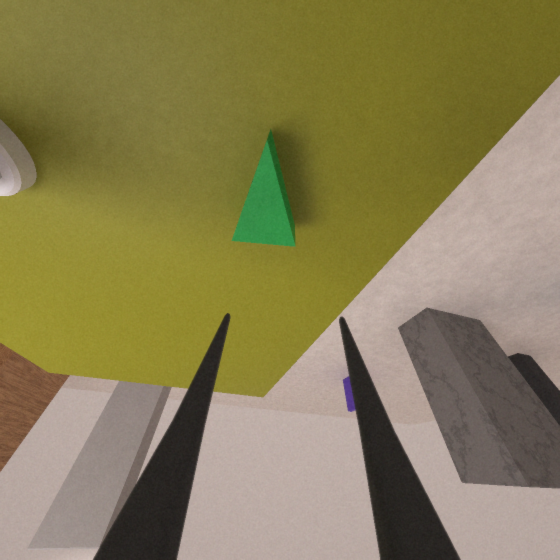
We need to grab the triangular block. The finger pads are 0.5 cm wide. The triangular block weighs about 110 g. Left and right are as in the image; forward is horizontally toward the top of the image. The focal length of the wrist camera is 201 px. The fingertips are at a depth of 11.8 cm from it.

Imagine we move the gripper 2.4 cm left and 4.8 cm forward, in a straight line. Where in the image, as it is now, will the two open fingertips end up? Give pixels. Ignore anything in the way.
(153, 249) and (306, 252)

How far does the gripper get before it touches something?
All the way

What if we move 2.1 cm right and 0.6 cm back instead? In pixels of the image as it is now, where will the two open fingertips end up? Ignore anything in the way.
(266, 322) and (372, 325)

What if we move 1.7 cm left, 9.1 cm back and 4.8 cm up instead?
(216, 436) and (301, 440)

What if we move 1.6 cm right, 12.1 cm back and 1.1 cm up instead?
(265, 394) and (330, 396)

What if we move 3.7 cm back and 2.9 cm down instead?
(245, 311) and (323, 313)

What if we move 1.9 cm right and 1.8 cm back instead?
(264, 331) and (363, 334)

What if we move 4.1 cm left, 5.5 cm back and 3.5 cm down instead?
(205, 315) and (274, 317)

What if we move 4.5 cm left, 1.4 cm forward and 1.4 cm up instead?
(130, 319) and (258, 323)
